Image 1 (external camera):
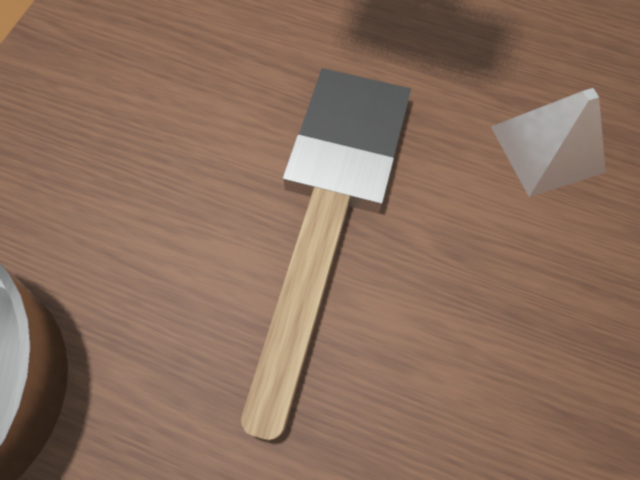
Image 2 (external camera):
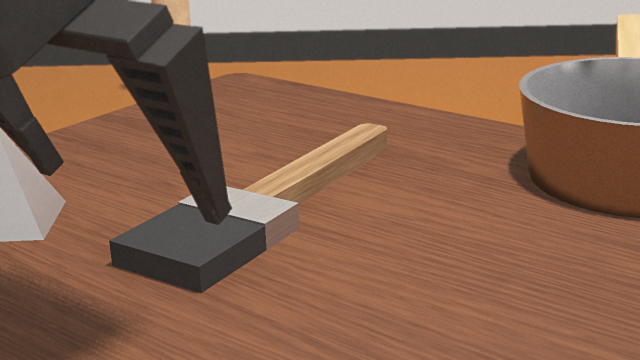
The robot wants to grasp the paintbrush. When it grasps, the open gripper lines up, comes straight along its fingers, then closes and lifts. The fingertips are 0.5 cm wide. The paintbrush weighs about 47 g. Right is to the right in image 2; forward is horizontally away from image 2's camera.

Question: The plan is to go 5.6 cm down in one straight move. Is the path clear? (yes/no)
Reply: yes
